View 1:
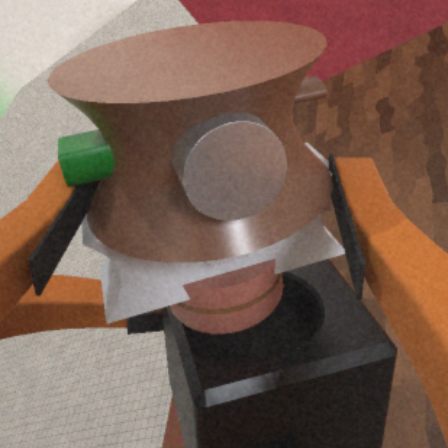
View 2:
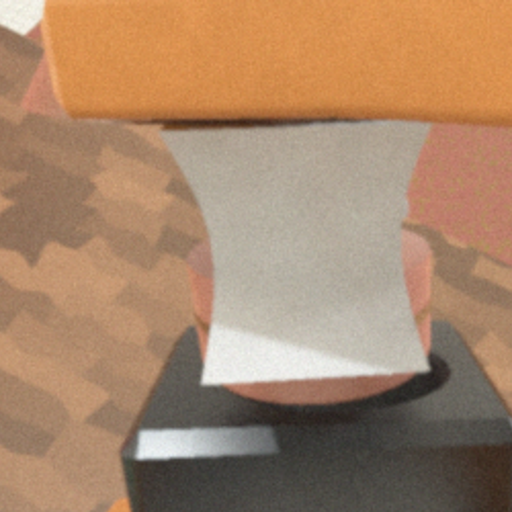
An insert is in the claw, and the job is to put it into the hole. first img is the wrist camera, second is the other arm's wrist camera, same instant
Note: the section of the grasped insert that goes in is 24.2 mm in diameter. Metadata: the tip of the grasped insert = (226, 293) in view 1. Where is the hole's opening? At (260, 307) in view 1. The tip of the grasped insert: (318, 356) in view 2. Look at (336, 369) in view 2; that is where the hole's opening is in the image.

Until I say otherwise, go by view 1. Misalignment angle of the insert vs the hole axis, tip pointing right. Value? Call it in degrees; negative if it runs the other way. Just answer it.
+6

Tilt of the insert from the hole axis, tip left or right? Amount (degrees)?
Right, 6 deg

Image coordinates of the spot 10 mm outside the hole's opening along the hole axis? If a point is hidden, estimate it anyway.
(260, 269)

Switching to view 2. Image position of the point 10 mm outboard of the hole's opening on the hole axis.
(333, 284)

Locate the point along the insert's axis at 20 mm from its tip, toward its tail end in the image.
(302, 157)

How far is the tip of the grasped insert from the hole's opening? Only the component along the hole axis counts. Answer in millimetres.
4 mm

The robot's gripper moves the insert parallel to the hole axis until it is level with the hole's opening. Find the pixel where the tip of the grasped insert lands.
(319, 389)

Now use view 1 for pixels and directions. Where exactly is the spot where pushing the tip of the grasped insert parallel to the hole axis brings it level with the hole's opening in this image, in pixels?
(226, 307)
